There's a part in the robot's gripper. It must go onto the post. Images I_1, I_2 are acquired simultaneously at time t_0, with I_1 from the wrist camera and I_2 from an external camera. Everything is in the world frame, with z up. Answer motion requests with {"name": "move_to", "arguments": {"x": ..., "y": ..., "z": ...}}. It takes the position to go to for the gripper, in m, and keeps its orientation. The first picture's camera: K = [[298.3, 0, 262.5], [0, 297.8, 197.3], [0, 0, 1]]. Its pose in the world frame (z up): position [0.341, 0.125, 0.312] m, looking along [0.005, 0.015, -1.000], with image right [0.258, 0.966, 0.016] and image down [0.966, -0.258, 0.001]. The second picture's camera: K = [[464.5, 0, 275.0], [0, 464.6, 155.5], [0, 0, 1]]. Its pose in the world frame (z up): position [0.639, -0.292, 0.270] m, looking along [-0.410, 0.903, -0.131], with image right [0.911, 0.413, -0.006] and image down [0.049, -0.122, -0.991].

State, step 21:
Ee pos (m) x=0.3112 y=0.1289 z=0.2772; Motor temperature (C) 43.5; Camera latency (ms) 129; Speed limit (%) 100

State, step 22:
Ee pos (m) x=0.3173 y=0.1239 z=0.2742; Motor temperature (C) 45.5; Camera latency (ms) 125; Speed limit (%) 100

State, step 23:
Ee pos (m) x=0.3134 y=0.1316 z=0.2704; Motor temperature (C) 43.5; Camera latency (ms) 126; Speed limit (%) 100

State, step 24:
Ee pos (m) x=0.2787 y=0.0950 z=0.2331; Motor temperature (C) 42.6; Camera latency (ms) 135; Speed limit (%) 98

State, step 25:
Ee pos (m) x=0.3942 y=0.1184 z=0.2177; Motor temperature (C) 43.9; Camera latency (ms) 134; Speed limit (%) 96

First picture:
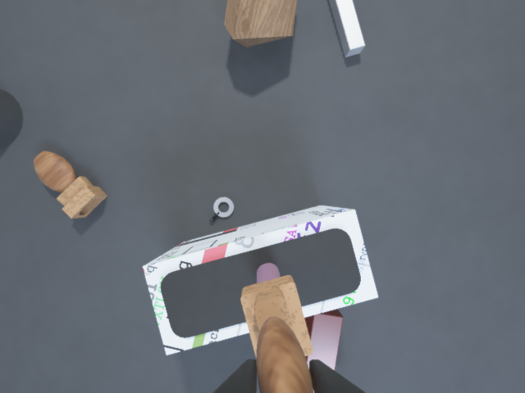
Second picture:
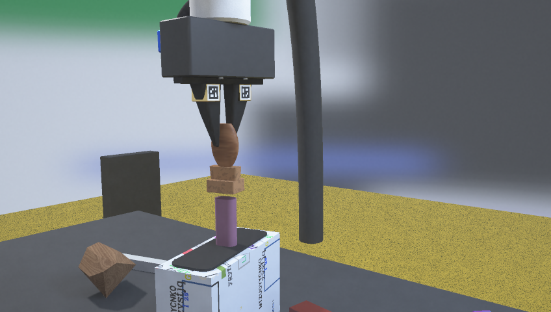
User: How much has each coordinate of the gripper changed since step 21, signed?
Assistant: x=0.0830 y=-0.0105 z=-0.0595

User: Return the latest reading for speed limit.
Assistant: 96%
